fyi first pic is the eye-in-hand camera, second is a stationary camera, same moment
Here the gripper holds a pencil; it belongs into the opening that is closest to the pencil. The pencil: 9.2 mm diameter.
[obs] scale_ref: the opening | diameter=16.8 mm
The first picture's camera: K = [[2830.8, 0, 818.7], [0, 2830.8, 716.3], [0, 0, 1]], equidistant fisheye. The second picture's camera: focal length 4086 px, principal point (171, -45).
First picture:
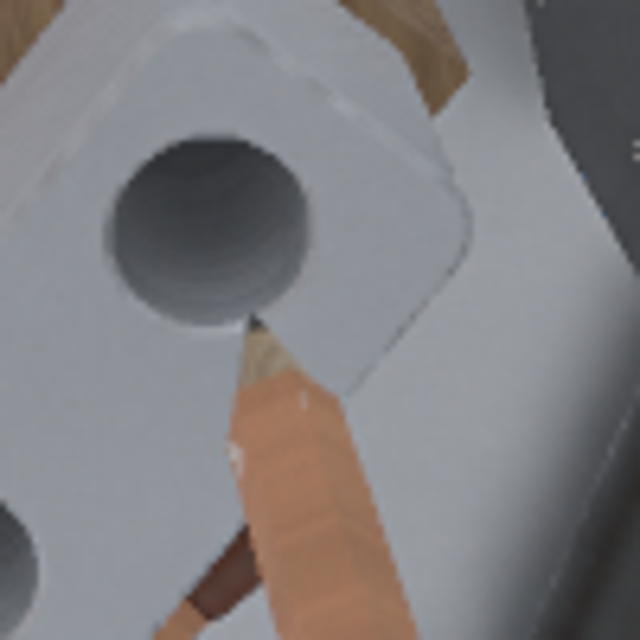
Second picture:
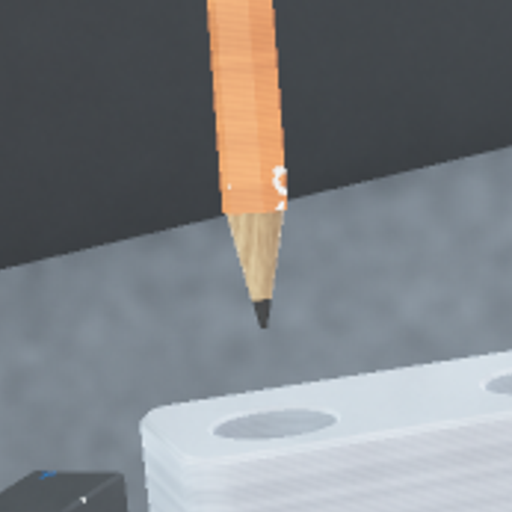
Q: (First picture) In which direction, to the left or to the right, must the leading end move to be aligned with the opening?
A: left

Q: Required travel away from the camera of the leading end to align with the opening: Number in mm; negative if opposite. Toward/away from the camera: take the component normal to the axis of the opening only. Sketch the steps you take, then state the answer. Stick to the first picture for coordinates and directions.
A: The first picture: leading end at (253, 320), opening at (211, 235)
The second picture: leading end at (263, 328), opening at (274, 421)
Let g be the gap along the axis, d the offset away from the first picture's camera, and s the offset to the right in the first picture
s ≈ 1.9 mm
In the first picture it looks 7.3 mm out along the axis: 0.35 g + 0.94 d - 0.01 s = 7.3
In the second picture it looks 12.6 mm out along the axis: 0.97 g + 0.22 d + 0.11 s = 12.6
Solving: g = 12.0 mm, d = 3.3 mm
Answer: -3.3

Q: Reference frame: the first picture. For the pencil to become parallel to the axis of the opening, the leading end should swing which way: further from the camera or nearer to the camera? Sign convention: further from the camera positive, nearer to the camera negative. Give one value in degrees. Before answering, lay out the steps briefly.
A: Leading end at (253, 320)
30 mm back along its center line: (312, 521)
If it were straight, that would be at (287, 477)
The difference has a component of 50.3 px further from the camera
At about 12.79 px/mm, that's 50.3 / 12.79 = 3.9 mm
Its rear end leans asin(3.9 / 30) = 7° that way, so its leading end points nearer to the camera
Answer: 7

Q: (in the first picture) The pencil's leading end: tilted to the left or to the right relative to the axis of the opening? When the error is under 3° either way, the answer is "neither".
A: neither
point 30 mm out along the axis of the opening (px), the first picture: (238, 374)
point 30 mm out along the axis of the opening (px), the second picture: (252, 203)
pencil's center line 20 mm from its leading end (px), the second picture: (252, 180)
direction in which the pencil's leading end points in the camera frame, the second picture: [0.07, 1.00, 0.00]
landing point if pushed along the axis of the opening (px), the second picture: (272, 414)
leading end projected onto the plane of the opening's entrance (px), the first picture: (241, 267)

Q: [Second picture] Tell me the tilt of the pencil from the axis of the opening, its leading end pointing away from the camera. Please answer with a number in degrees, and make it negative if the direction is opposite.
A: -8

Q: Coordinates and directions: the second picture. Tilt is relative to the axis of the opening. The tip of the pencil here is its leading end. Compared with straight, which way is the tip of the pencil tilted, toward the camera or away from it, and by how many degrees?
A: Toward the camera, 8°
